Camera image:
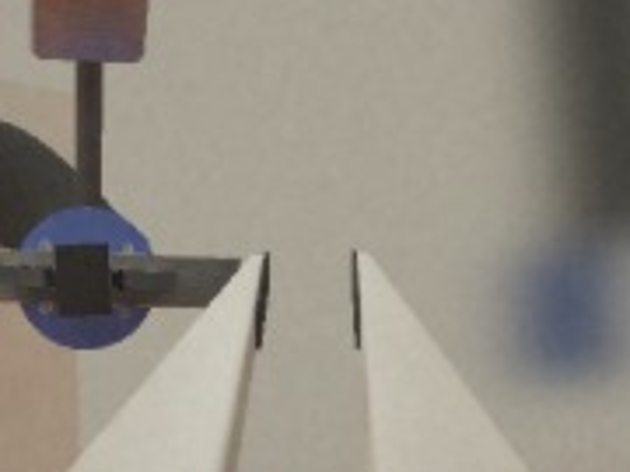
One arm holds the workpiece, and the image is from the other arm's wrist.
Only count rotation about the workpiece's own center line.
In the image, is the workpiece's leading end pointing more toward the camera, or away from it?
toward

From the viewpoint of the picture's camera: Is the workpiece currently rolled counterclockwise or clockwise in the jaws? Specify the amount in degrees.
counterclockwise, 5°
